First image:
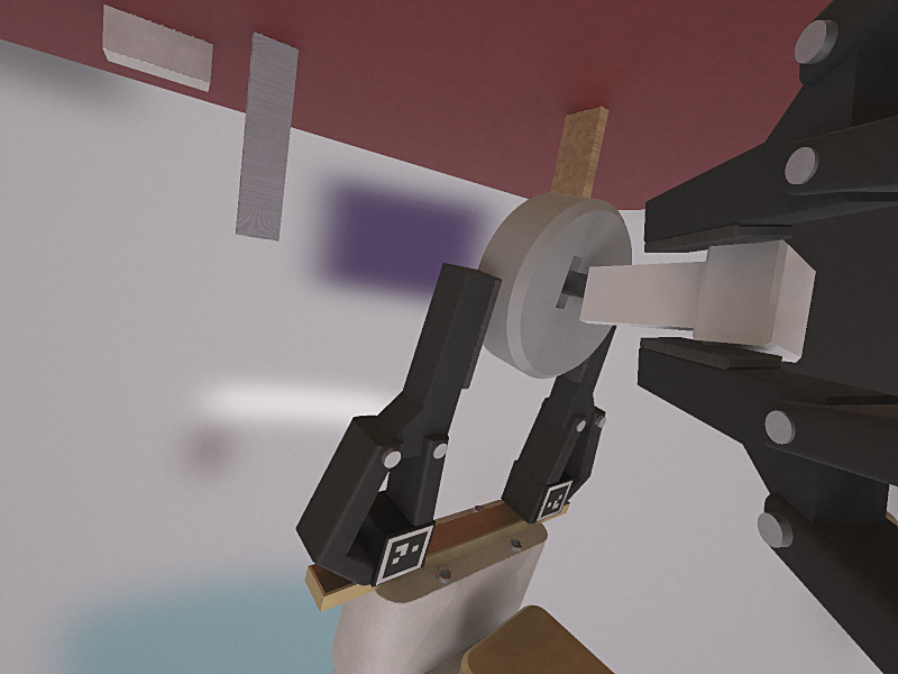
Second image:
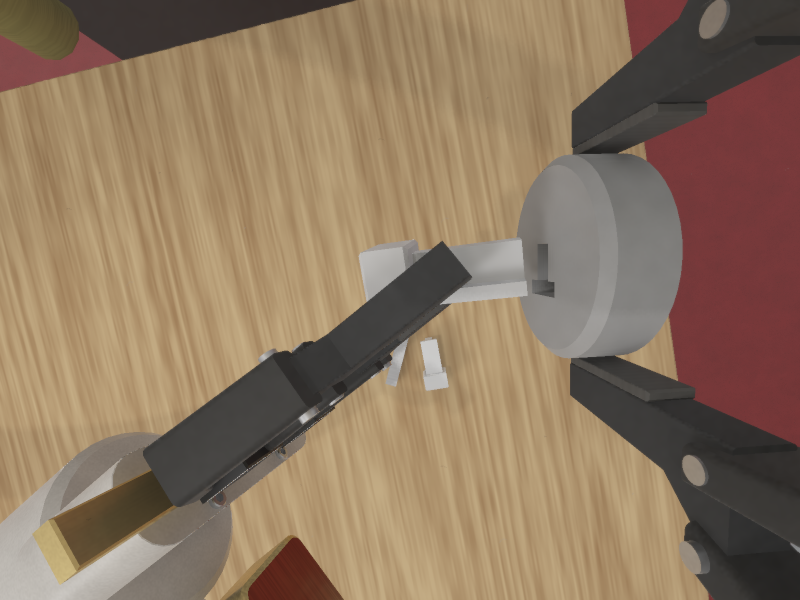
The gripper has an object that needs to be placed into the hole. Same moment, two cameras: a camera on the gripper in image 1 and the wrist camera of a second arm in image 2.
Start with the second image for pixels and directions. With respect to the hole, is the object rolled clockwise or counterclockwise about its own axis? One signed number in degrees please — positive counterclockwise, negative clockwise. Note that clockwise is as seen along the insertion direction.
-7
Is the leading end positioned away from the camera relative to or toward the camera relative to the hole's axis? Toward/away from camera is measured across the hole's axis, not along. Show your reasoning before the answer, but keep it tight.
The second image: leading end at (522, 264), hole at (542, 269)
The first image: leading end at (600, 300), hole at (579, 285)
Let g be the gap along the axis, d the offset away from the second image's camera, and s the offset downward in the second image
s ≈ -1.7 mm
In the second image it looks 5.1 mm out along the axis: 0.91 g + 0.41 d = 5.1
In the first image it looks 1.9 mm across the axis (down is positive): -0.99 d + 0.1 s = 1.9
Solving: g = 6.5 mm, d = -2.1 mm
Answer: Toward
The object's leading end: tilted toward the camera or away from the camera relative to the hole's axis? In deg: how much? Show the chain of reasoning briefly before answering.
If it were straight, the object would be seen about 69° from end-on
It's seen about 85° from end-on
Its rear end leans 85 - 69 = 16° away from the camera, so its leading end points toward the camera
Answer: Toward, 16°
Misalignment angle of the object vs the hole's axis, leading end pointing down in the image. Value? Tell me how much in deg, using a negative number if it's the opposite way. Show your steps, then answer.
Leading end at (522, 264)
30 mm back along its center line: (414, 277)
If it were straight, that would be at (412, 269)
The difference has a component of 8.1 px down in the image
At about 3.62 px/mm, that's 8.1 / 3.62 = 2.2 mm
Its rear end leans asin(2.2 / 30) = 4° that way, so its leading end points up in the image
Answer: -4
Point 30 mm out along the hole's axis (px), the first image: (687, 323)
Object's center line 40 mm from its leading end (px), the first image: (779, 303)
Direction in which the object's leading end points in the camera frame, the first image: [-0.59, -0.09, 0.80]
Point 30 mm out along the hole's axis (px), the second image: (435, 274)
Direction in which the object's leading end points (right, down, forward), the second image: [0.97, -0.10, -0.23]
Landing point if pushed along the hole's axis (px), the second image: (545, 263)
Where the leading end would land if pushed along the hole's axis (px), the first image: (580, 292)
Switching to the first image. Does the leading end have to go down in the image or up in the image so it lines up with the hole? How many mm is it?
Up, 1.8 mm
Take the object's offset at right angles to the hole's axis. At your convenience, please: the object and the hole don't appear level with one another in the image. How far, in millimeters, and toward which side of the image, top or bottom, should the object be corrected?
Toward the top, 1.8 mm
